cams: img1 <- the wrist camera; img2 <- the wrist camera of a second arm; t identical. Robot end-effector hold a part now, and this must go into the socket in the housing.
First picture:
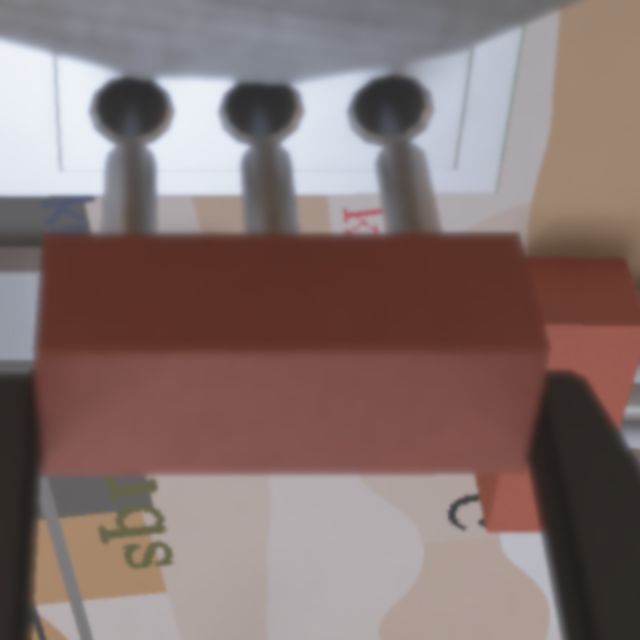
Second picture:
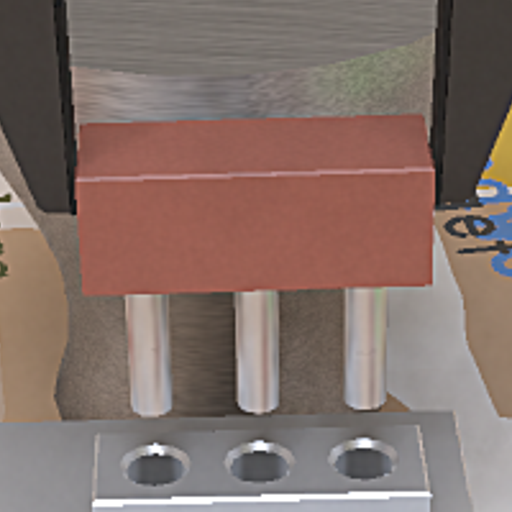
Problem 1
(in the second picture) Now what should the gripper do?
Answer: It's lined up and straight, so guide it straight in.
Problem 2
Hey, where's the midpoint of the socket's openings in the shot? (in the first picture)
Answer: [261, 111]
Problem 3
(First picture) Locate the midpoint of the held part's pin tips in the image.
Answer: [265, 163]
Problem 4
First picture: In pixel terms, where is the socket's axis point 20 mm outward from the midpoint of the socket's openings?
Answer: [273, 245]
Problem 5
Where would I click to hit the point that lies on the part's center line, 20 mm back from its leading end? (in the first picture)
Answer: [278, 309]
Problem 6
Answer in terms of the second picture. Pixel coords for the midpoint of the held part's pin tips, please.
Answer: [258, 401]
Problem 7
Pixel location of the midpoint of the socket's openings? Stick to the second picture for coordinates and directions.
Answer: [259, 462]
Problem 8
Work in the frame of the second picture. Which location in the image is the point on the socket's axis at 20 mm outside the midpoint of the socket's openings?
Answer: [257, 313]
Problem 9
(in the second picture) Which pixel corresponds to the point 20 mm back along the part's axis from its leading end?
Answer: [255, 246]
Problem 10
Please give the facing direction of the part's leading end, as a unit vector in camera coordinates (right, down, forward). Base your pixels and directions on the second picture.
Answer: [0.02, 0.83, 0.56]
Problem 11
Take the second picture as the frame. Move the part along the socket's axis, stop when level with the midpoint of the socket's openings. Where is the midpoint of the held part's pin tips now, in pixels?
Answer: [259, 461]
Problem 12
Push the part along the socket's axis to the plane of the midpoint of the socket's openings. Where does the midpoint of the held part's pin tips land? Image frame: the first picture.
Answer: [261, 111]
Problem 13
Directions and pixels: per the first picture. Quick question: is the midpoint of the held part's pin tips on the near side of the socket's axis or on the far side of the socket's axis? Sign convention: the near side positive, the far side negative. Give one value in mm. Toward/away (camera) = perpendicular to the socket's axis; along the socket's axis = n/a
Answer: 0
